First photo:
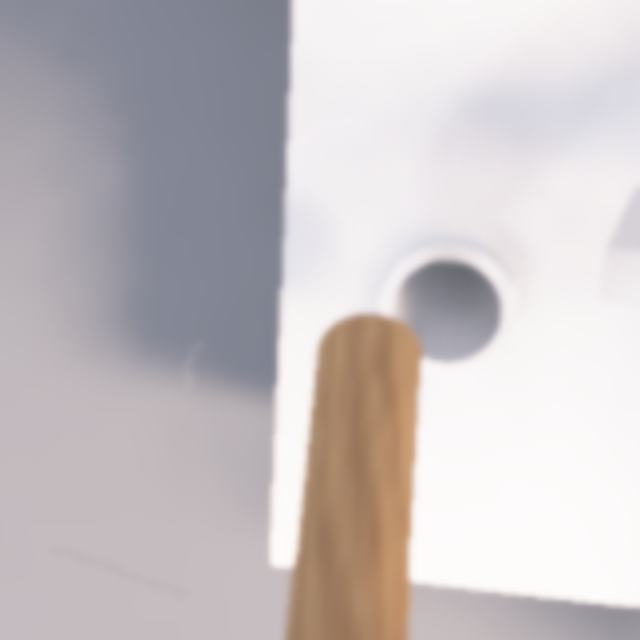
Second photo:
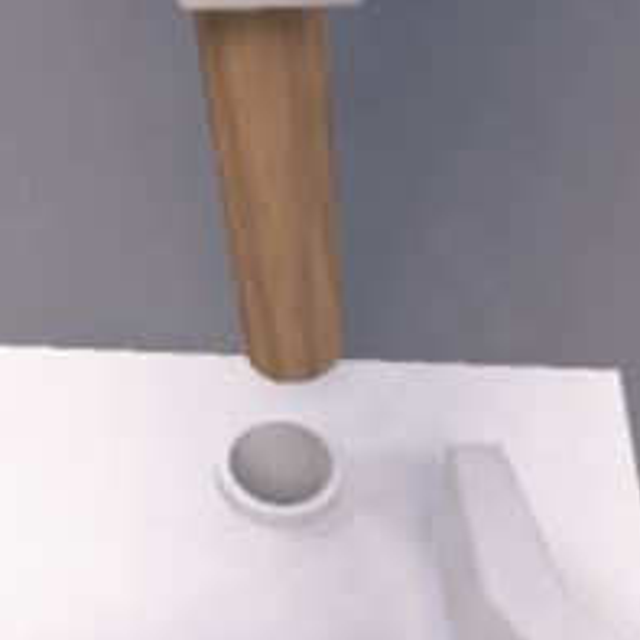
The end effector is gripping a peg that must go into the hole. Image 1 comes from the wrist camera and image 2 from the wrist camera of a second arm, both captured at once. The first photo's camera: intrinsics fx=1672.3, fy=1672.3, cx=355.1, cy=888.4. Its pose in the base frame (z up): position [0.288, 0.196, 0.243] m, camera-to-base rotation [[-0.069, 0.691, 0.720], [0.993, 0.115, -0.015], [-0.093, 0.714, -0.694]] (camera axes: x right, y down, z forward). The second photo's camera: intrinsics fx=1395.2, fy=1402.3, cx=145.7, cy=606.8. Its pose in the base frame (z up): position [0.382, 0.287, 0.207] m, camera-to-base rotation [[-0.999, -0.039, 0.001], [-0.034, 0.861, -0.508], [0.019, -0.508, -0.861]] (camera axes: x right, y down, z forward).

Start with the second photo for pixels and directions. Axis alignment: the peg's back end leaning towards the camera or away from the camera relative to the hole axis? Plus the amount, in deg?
4° towards

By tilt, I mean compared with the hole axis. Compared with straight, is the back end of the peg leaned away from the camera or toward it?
Toward the camera

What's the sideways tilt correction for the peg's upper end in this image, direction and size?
Right, 10°

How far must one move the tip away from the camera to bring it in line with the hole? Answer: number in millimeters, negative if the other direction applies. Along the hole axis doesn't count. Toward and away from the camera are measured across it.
-6.9

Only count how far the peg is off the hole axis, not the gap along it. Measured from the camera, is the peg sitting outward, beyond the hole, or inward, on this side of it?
Outward
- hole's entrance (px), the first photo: [447, 312]
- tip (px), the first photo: [369, 357]
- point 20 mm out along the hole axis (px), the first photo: [435, 416]
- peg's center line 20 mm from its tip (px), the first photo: [357, 504]
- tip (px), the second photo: [294, 343]
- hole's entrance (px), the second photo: [281, 462]
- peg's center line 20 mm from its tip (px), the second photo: [280, 204]
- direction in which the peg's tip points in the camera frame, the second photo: [0.16, 0.47, 0.87]
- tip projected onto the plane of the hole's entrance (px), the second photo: [283, 412]
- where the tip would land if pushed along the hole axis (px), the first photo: [379, 301]
